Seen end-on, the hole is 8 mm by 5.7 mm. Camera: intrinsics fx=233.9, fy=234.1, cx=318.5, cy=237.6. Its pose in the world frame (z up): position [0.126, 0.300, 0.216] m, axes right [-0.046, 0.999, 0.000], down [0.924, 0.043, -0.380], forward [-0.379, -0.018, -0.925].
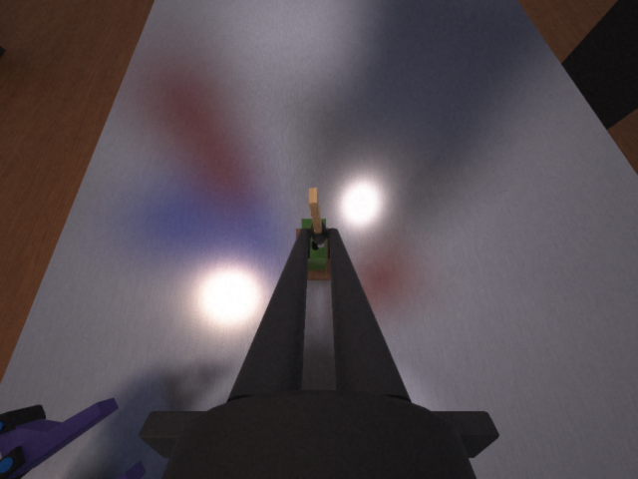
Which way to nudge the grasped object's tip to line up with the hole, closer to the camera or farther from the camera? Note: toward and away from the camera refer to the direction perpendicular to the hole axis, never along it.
farther
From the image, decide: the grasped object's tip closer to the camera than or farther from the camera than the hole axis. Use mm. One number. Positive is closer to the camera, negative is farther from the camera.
2.2
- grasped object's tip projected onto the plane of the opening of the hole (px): (320, 247)
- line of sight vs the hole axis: 21°
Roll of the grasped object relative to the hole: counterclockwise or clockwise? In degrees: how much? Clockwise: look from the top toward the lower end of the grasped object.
Unclear from this view: probably between 18° clockwise and 10° counterclockwise. I'd look again from closer, or from another side.
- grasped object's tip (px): (320, 243)
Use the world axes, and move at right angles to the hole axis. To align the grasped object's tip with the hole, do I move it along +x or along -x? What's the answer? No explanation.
-x
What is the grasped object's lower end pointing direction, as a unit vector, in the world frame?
[0.08, 0.08, -0.99]
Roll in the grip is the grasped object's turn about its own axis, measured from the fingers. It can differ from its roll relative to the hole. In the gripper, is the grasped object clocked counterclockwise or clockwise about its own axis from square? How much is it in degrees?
Hard to tell from this view: somewhere between 17° clockwise and 11° counterclockwise. I'd look again from closer, or from another side.
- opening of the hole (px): (315, 245)
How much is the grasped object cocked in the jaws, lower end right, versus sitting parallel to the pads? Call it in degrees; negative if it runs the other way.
4
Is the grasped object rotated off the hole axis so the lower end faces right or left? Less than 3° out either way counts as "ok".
right
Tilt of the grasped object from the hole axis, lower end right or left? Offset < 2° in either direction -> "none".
right
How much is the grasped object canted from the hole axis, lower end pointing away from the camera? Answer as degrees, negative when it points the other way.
-5
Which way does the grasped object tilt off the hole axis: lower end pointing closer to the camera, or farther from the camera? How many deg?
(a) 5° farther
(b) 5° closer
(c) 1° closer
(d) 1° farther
b
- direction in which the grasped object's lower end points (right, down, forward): [0.08, 0.45, 0.89]
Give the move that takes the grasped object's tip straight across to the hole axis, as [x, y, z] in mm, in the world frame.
[-1.9, -4.2, 0.0]
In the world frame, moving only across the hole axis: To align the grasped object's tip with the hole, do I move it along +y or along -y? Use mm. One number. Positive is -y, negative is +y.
4.2
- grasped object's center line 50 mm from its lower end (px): (314, 205)
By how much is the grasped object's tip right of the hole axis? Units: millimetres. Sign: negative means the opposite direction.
4.1
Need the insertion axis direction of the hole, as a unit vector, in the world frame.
[0.00, 0.00, -1.00]
